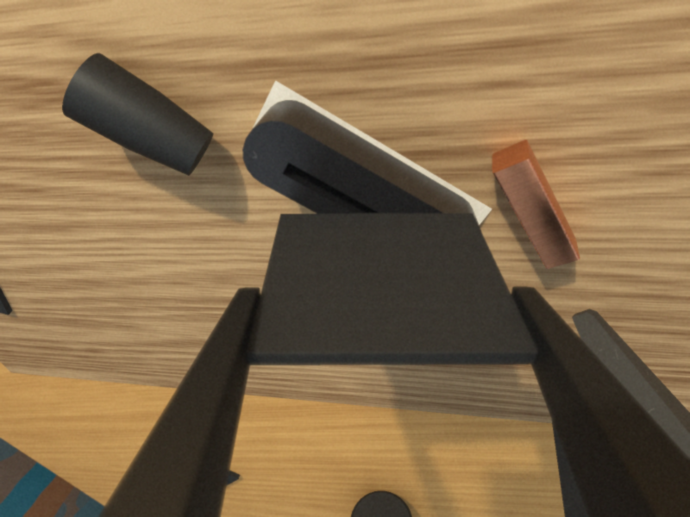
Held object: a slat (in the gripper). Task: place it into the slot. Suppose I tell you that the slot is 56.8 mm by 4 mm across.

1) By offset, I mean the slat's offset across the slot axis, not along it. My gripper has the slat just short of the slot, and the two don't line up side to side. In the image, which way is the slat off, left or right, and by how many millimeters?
Right, 2 mm
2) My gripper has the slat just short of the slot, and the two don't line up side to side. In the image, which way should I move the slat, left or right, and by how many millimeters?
Left, 2 mm
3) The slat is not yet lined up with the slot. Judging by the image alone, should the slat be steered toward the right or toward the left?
Toward the left
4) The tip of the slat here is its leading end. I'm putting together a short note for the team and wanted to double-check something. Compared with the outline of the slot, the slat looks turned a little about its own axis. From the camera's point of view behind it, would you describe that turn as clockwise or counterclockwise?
Counterclockwise
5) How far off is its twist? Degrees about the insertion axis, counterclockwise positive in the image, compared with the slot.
+30
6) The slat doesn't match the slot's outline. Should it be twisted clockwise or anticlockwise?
clockwise
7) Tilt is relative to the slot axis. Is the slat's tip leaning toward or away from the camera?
It's leaning toward the camera.
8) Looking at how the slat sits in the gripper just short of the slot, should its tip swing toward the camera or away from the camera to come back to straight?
Its tip should swing 2° away from the camera.
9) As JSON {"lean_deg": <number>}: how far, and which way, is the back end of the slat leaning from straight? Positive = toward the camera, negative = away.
{"lean_deg": -2}
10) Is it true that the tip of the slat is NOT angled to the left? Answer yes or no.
no
